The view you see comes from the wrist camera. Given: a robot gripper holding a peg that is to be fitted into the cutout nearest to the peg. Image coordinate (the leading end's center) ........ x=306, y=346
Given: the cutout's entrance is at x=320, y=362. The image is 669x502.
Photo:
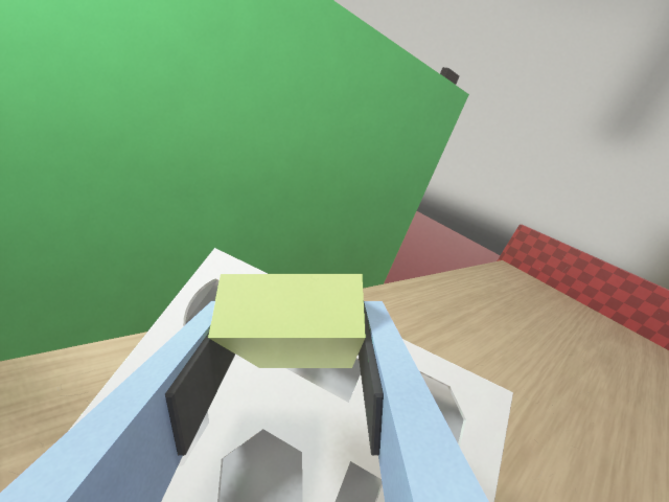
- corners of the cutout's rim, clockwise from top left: x=294, y=325, x=365, y=362, x=349, y=402, x=274, y=362
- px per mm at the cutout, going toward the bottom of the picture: 2.0
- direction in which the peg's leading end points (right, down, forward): [0.00, 0.47, 0.88]
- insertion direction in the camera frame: [-0.04, 0.48, 0.87]
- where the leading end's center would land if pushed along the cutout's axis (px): x=308, y=359
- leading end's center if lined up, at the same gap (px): x=320, y=349
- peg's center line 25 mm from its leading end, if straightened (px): x=303, y=331
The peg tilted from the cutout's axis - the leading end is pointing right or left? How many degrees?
2° right
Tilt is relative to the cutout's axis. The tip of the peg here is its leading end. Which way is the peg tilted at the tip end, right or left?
Right
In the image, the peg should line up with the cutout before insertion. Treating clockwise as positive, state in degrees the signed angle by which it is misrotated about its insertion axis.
-26°
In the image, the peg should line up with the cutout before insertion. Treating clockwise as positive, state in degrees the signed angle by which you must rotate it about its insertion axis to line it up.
+26°
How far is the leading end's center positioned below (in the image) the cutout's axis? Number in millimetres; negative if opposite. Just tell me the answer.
-1.1
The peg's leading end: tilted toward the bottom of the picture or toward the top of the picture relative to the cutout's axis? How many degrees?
1° up
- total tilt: 2°
